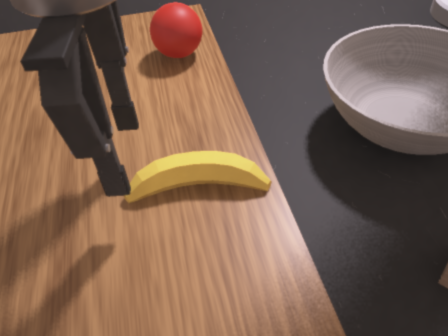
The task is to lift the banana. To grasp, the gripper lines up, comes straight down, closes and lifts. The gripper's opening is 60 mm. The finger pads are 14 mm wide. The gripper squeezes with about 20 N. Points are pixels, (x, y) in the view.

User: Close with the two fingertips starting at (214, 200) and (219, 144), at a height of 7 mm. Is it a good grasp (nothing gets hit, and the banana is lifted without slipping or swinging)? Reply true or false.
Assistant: true
